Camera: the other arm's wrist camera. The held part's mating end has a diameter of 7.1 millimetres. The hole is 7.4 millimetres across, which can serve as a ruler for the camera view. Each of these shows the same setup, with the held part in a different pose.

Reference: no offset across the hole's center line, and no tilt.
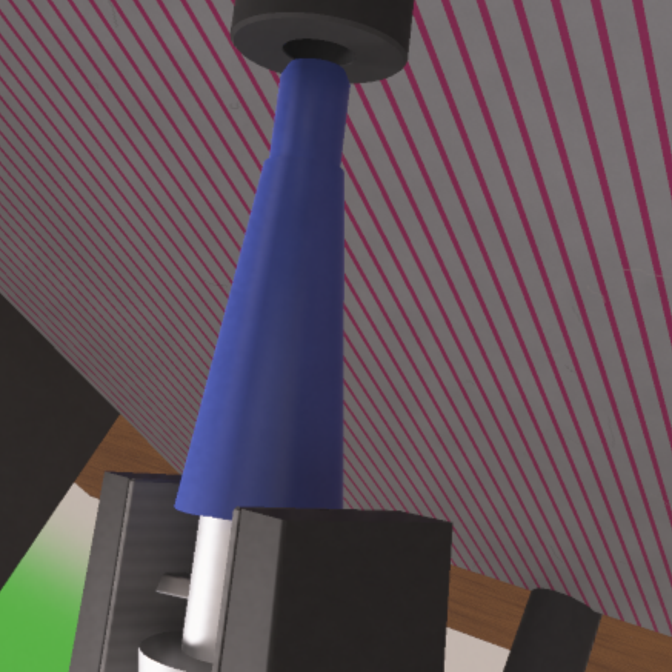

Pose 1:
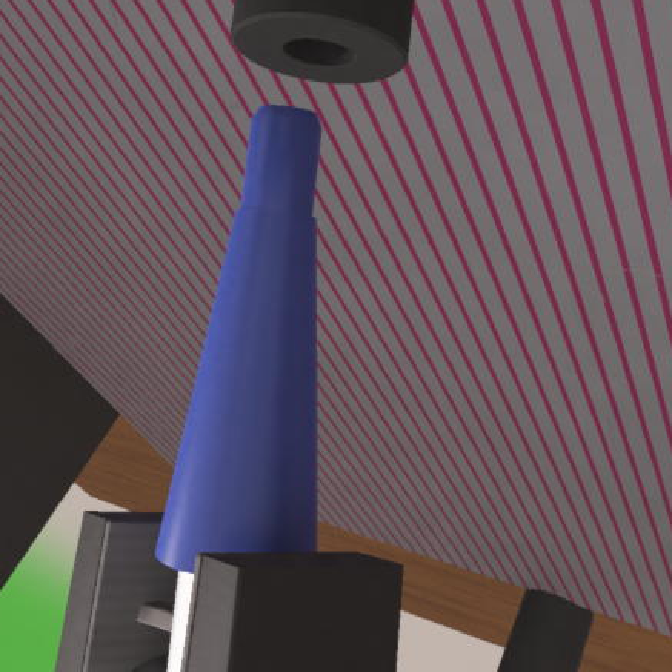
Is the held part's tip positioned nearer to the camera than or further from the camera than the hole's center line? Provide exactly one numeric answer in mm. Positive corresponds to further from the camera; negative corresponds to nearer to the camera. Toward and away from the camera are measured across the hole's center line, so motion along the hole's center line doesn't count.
-0.1
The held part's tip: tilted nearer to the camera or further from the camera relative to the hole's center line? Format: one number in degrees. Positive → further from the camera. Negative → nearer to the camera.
-7

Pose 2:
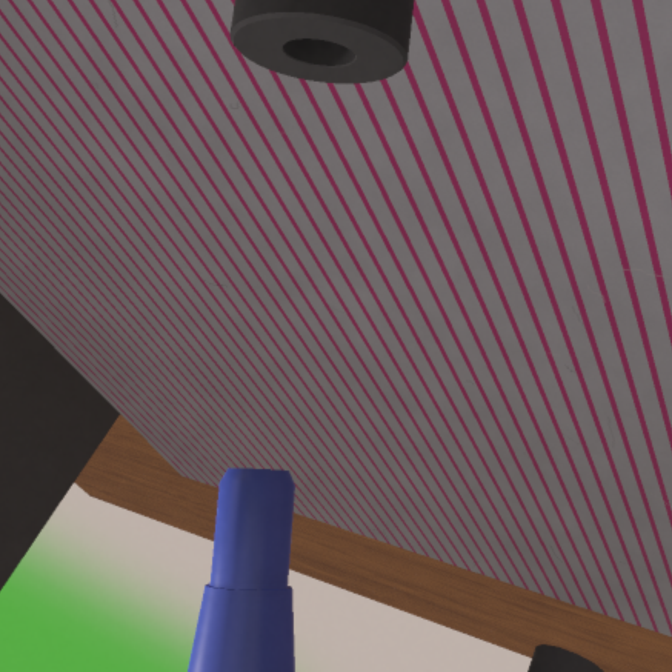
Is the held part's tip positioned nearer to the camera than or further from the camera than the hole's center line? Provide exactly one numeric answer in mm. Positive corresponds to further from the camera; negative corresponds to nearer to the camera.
2.7
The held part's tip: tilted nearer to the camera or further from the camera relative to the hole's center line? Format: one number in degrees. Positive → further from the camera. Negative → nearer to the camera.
5

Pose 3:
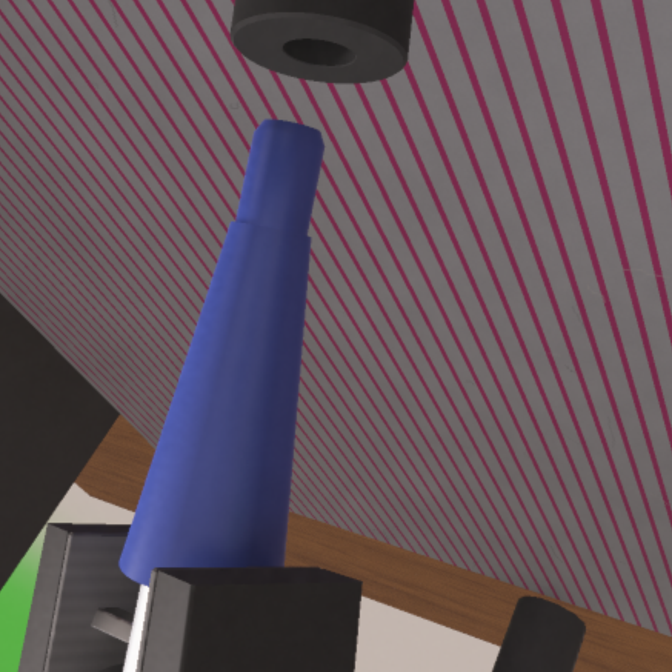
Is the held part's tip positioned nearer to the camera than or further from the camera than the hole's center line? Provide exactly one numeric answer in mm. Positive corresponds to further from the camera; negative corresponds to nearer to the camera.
-0.9
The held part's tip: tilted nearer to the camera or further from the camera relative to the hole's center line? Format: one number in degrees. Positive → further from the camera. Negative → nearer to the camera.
-7

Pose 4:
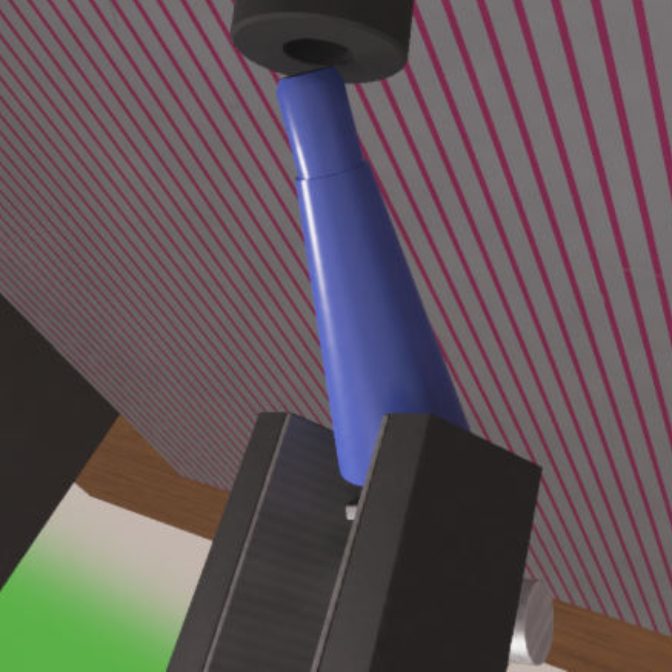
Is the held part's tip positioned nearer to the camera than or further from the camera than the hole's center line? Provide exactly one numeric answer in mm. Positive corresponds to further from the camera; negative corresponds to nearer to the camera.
1.7
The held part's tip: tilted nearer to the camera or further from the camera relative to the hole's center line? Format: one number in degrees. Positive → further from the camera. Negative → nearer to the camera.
-22

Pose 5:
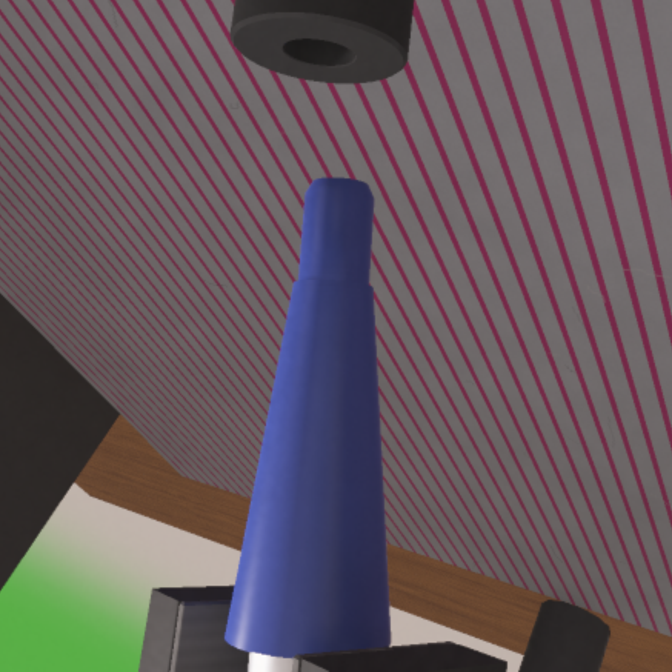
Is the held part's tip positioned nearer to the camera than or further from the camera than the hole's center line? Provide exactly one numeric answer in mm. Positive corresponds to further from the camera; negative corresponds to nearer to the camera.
2.7
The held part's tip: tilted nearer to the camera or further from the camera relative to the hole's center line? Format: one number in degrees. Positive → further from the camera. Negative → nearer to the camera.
0

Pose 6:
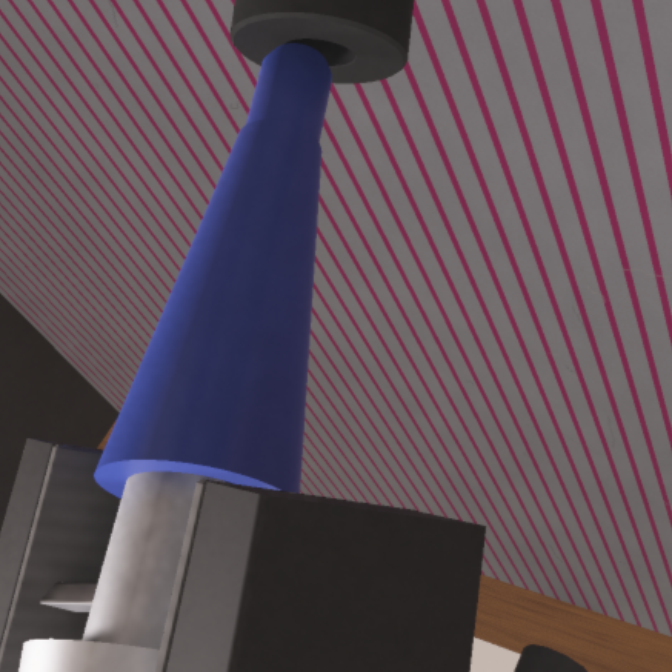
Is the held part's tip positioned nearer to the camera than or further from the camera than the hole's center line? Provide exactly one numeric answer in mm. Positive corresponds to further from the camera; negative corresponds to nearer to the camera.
-1.3
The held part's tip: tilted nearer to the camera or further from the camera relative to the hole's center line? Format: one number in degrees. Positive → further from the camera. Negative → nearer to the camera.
20

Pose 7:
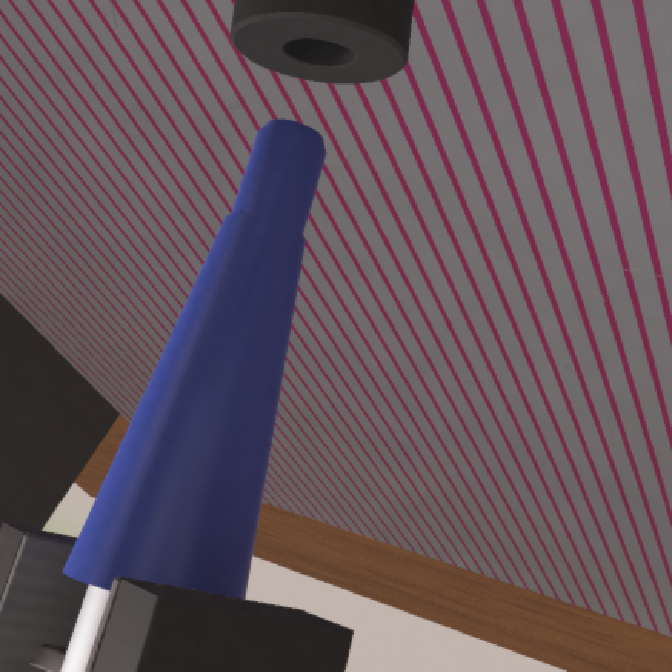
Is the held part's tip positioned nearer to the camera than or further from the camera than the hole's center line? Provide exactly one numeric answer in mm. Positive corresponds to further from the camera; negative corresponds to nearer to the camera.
-0.8
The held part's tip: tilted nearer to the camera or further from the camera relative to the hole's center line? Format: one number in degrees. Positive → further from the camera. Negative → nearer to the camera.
5
